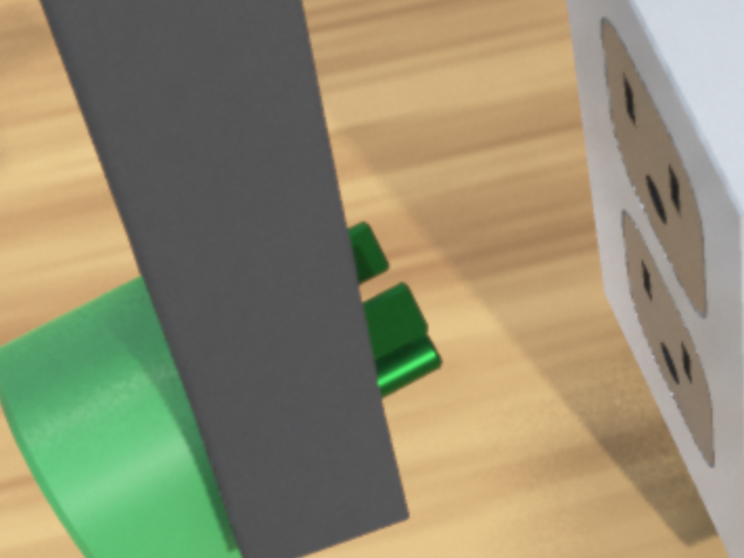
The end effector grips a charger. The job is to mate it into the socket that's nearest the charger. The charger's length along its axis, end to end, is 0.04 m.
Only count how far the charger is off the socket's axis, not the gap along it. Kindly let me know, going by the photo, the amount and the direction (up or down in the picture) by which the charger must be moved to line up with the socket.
Up, 5 mm
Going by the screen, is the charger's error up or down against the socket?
The error is down on the screen.
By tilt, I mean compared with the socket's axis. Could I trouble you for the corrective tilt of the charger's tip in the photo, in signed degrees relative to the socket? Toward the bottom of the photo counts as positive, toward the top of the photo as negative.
+8°
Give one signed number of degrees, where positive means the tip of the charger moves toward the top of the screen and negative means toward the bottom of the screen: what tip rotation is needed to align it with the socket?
-8
